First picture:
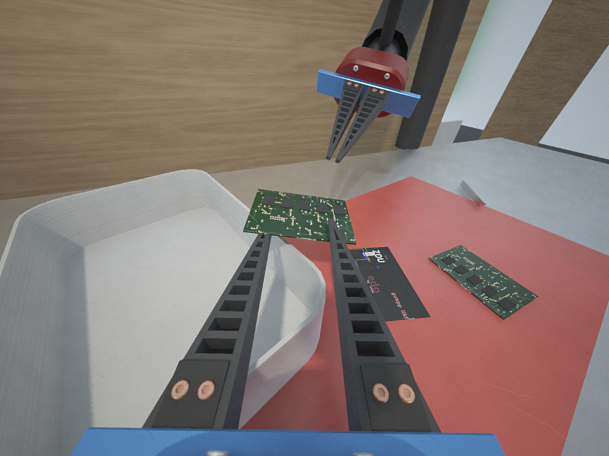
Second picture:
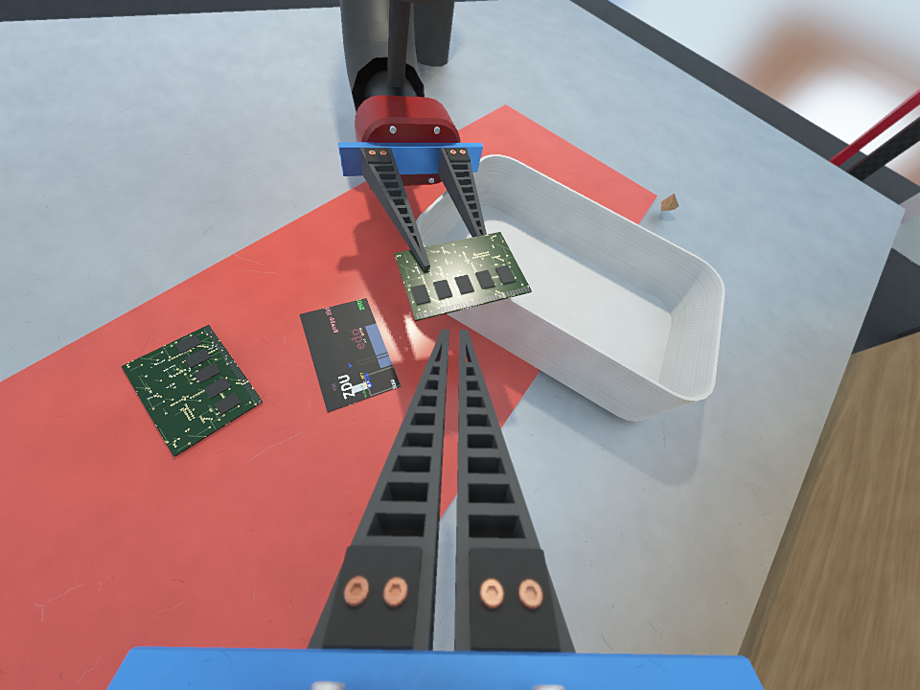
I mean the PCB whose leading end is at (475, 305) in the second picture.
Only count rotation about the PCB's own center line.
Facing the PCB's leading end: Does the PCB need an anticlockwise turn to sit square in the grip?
no
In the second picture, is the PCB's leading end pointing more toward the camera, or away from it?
toward
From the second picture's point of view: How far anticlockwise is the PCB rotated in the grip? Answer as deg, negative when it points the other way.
7
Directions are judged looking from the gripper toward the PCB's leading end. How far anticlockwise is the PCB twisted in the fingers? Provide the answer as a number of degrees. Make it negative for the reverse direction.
-7
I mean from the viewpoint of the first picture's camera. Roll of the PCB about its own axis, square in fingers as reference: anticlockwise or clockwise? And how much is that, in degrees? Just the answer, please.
clockwise, 7°
